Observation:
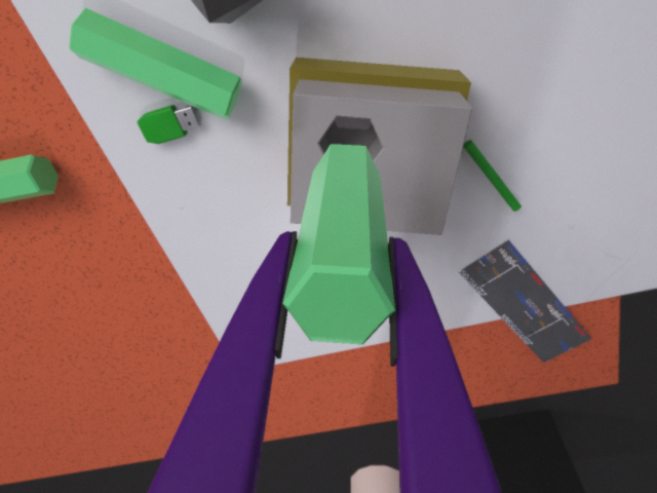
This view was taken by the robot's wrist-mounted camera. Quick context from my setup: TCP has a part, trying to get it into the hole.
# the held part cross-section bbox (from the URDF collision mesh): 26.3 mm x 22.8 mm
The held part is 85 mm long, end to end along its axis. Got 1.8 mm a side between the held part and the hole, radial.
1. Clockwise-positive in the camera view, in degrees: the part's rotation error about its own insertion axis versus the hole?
-2°
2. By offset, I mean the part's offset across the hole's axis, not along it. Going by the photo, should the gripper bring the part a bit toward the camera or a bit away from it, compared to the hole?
A bit away from the camera, 4 mm.
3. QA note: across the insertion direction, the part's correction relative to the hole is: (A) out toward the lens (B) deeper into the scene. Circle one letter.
B
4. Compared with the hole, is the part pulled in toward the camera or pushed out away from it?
Pulled in
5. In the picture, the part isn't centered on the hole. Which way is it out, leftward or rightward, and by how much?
Leftward, 2 mm
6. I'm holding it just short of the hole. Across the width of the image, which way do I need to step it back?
To the right.
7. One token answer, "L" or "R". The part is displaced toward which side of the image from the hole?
L
